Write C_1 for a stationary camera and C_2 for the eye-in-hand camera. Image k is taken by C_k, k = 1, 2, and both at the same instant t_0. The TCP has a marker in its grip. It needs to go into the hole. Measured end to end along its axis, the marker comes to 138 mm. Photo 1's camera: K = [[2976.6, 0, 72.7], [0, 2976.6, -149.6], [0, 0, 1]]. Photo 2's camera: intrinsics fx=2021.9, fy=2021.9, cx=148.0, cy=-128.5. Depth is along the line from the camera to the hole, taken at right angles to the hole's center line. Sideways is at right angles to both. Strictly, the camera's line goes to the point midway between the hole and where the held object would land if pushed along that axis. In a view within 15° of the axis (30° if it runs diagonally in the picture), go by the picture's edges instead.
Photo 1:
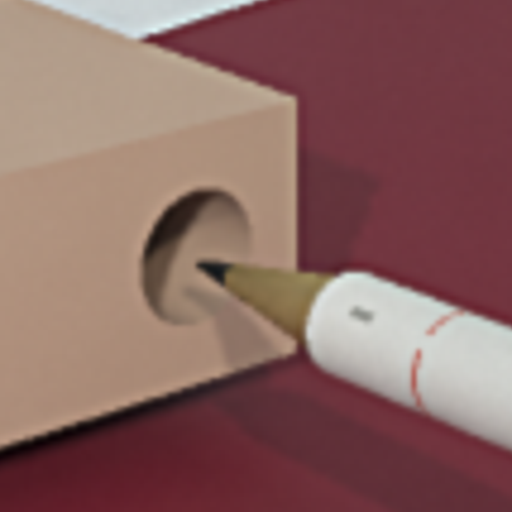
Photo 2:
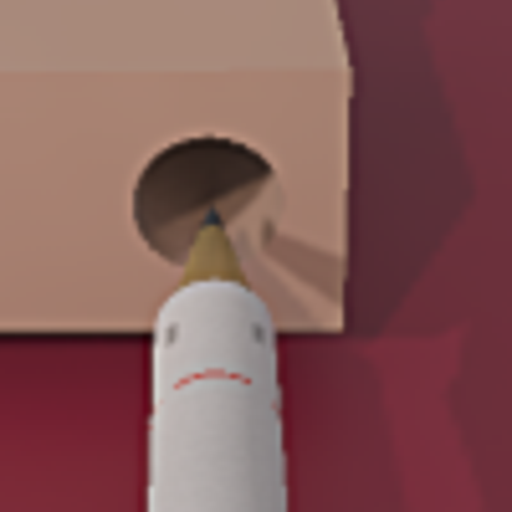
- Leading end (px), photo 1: (200, 264)
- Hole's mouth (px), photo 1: (196, 257)
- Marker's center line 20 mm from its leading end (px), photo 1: (314, 310)
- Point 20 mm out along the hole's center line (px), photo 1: (313, 310)
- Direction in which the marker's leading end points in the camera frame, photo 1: [-0.58, -0.13, 0.81]
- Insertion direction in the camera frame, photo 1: [-0.59, -0.18, 0.78]
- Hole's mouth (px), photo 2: (207, 204)
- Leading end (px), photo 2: (212, 213)
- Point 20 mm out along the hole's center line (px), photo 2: (213, 305)
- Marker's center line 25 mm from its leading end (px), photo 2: (214, 331)
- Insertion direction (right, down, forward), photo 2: [0.00, -0.33, 0.94]
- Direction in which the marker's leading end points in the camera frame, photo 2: [0.02, -0.28, 0.96]
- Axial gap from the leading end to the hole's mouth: 0 mm
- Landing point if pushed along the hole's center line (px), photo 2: (212, 212)
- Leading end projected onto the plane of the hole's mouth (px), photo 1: (199, 263)
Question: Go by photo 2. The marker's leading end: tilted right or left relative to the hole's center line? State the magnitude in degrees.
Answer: 1° right
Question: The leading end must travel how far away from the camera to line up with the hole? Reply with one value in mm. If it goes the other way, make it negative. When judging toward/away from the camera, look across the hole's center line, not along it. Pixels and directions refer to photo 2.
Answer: -1
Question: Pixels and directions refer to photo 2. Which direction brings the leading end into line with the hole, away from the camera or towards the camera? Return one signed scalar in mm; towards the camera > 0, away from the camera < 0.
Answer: 1
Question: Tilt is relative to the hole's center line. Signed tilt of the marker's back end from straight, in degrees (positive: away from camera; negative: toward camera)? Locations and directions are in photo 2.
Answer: -3°
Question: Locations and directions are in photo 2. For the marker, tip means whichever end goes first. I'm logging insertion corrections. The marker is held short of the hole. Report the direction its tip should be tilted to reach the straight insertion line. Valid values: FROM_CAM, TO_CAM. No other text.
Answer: TO_CAM
